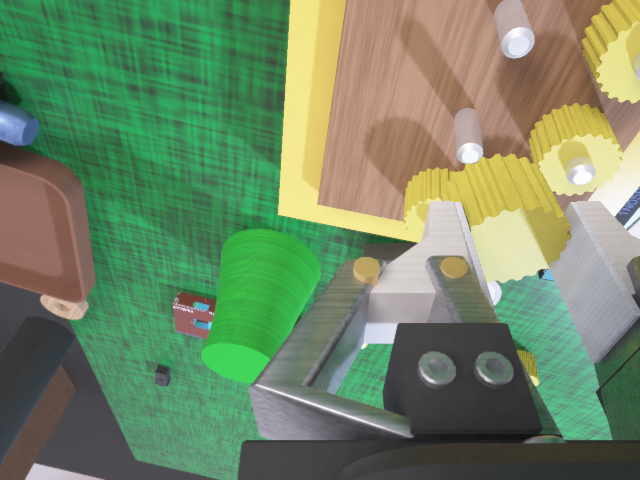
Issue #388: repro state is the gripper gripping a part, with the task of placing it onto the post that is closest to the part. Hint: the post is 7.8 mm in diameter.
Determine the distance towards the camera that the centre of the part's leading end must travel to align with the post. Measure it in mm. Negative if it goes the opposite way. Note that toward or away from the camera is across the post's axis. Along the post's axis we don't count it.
-11
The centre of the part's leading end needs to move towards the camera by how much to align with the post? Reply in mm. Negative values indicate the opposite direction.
-11
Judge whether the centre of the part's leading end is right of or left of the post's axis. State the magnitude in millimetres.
Right, 4 mm
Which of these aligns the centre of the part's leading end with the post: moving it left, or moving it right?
Left
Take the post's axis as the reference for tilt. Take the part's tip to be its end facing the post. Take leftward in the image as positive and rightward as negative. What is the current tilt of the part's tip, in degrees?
9°
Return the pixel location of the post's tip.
[470, 156]
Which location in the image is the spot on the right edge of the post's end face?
[478, 155]
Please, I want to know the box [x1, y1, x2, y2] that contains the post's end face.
[461, 149, 478, 162]
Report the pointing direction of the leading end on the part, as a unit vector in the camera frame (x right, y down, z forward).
[0.00, -0.72, 0.69]
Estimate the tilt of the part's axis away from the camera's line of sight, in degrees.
45 degrees
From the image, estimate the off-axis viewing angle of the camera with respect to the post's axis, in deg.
36 degrees
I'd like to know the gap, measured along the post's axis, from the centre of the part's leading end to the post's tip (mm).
32 mm
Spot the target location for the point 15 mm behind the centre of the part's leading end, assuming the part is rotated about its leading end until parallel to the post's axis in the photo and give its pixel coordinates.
[496, 239]
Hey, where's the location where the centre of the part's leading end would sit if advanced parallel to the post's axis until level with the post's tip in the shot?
[480, 123]
